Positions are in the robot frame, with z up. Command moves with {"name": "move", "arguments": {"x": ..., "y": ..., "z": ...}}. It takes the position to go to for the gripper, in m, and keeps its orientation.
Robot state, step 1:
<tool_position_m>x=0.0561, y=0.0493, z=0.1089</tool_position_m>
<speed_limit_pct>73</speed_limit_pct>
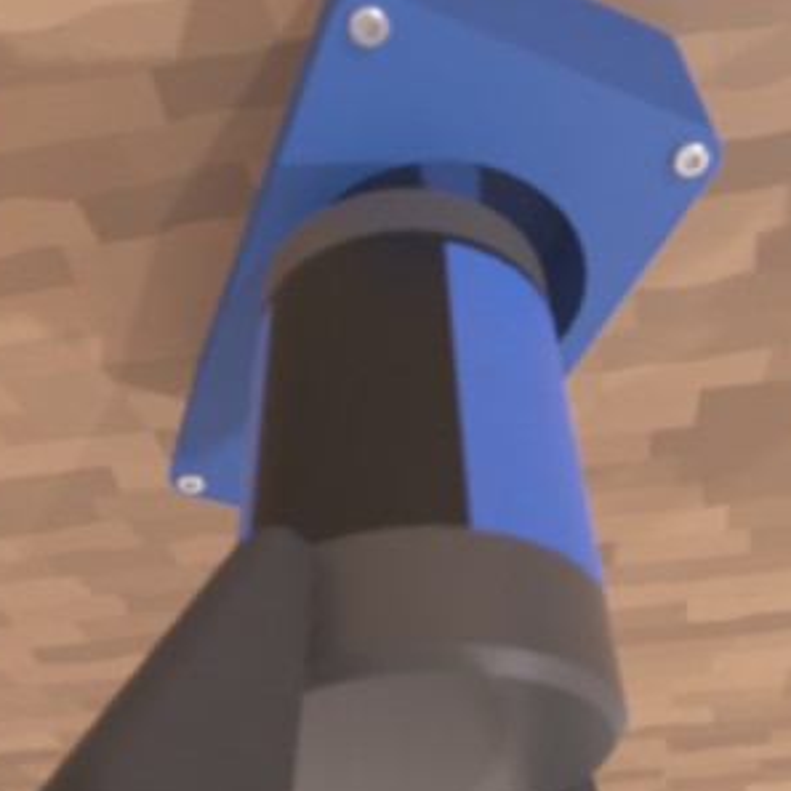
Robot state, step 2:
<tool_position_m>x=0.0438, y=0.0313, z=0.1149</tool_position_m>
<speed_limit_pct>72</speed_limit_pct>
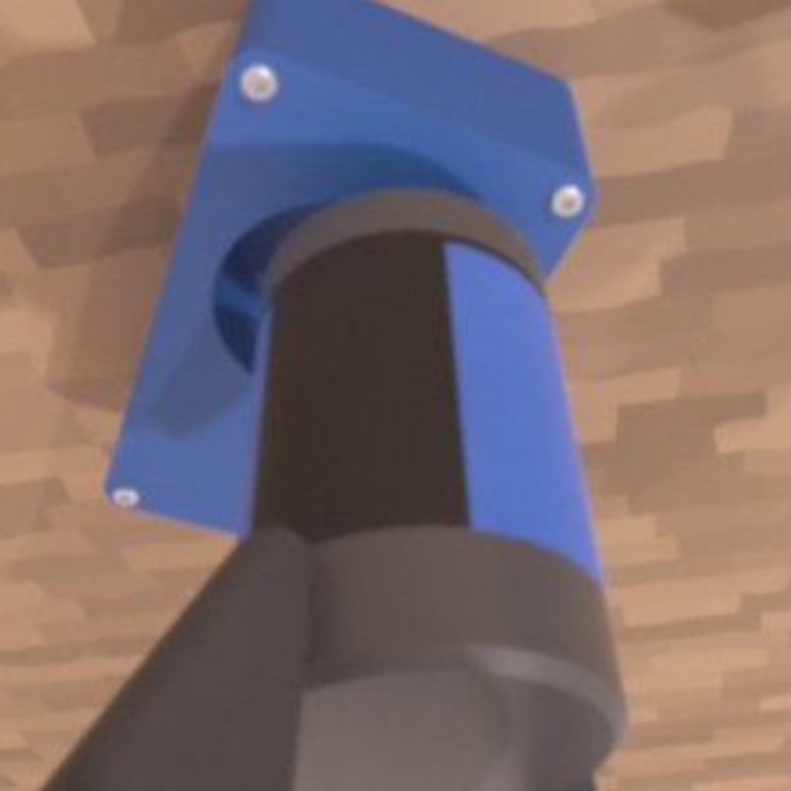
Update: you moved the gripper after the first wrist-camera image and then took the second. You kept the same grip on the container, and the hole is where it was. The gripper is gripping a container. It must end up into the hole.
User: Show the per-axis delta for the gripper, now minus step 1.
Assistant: x=-0.0123, y=-0.0180, z=0.0060

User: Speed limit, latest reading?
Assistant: 72%

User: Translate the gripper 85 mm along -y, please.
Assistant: {"name": "move", "arguments": {"x": 0.0438, "y": -0.0537, "z": 0.1149}}
